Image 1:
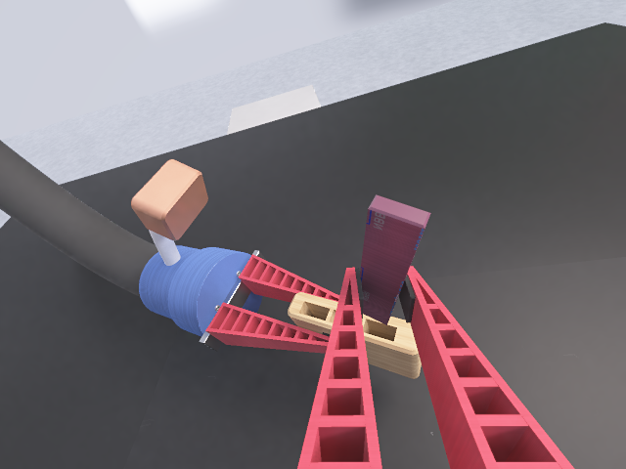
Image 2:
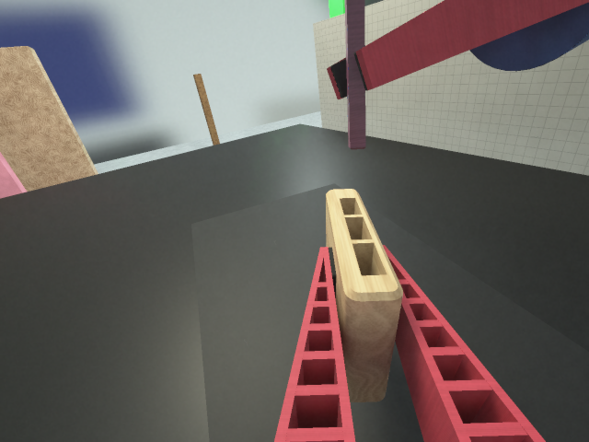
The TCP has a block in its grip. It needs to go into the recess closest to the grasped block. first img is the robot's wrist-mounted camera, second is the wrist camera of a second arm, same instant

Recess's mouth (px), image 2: [349, 205]
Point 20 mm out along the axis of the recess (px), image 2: [351, 169]
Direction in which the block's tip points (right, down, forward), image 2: [0.07, 0.96, 0.28]
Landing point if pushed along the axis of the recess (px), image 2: [353, 205]

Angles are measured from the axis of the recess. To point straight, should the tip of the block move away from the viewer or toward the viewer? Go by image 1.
toward

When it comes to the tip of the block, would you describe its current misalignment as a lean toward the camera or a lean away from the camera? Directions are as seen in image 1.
Away
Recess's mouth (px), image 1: [379, 329]
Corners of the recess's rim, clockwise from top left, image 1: [365, 318], [397, 327], [393, 341], [361, 331]
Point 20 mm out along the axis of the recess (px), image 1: [376, 316]
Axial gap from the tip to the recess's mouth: 30.5 mm

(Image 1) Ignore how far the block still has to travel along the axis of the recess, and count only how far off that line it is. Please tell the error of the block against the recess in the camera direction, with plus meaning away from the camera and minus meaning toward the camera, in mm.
-1.8 mm
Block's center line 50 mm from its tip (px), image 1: [385, 266]

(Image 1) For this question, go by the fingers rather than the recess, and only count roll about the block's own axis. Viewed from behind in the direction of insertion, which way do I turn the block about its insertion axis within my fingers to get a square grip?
Anticlockwise

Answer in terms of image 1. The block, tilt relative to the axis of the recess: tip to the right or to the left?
Left

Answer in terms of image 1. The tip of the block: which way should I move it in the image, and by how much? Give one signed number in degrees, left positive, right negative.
-11°
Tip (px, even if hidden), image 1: [373, 312]
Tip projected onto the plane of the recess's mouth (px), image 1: [378, 332]
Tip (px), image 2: [356, 148]
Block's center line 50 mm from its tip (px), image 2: [354, 28]
